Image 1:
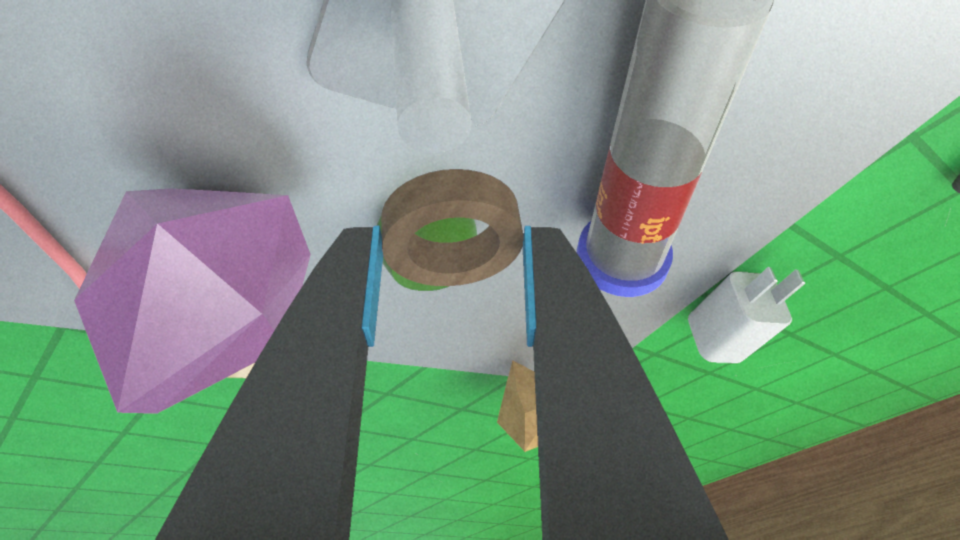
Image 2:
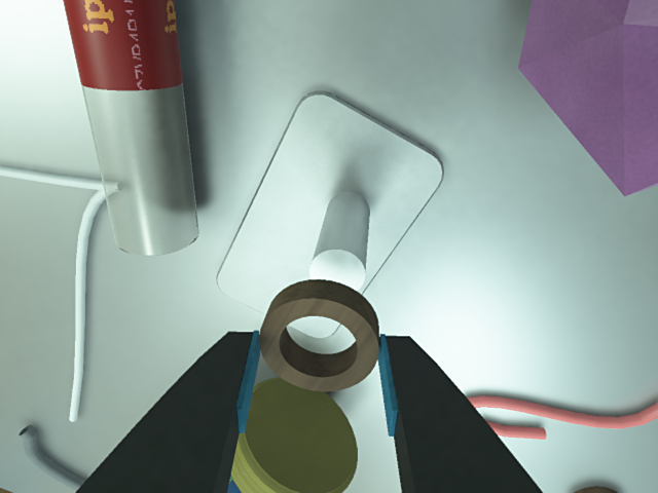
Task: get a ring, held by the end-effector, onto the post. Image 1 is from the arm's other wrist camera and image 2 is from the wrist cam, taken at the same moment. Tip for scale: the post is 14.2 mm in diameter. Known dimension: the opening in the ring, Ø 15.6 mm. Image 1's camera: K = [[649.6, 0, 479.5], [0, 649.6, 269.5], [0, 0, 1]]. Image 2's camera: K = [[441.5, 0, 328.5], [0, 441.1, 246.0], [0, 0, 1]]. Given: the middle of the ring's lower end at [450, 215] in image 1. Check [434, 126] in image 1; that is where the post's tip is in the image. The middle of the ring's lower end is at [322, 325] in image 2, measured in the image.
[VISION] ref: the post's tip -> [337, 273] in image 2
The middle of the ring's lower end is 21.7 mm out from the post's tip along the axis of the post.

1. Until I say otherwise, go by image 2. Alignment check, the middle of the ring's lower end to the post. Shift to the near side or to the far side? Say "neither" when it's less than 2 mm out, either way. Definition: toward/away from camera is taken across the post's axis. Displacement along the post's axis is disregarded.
neither

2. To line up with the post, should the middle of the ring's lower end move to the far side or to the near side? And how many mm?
0.5 mm to the far side

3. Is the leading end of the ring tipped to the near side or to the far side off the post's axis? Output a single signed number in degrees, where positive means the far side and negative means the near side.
0

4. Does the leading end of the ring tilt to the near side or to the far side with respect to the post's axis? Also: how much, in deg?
0°
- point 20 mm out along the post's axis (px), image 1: [443, 206]
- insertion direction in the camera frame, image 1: [-0.11, -0.82, 0.56]
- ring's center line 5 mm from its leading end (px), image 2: [319, 341]
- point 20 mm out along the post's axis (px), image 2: [328, 323]
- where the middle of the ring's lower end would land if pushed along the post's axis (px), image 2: [333, 271]
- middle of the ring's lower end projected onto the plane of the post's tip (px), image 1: [440, 128]
